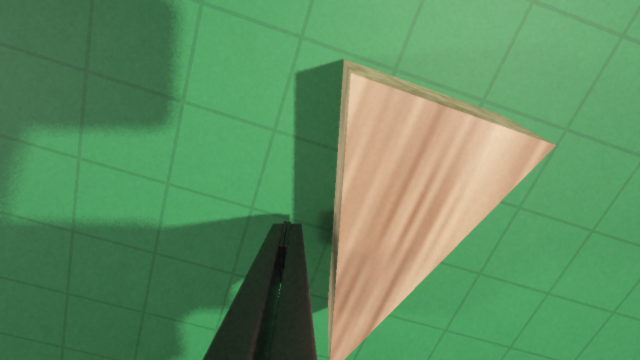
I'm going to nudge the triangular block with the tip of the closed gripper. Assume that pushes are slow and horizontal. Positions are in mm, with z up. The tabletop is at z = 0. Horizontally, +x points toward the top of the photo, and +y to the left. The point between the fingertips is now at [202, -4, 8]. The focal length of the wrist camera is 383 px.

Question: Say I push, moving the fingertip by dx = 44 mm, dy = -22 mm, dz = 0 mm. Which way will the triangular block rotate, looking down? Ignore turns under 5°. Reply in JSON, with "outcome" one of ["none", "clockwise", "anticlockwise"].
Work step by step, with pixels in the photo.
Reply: The push goes from [287, 239] to [355, 113].
In the photo, it goes mostly up.
The center of mass is at [394, 193]. Projected to the push's height, it's at [390, 183].
The push's line passes left of the center of mass.
Pushing up, left of the center of mass, turns it clockwise.
Answer: {"outcome": "clockwise"}

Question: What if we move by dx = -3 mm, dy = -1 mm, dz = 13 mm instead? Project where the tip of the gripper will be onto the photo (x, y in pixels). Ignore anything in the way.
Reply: [287, 268]

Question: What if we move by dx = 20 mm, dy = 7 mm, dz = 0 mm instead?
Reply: [265, 186]
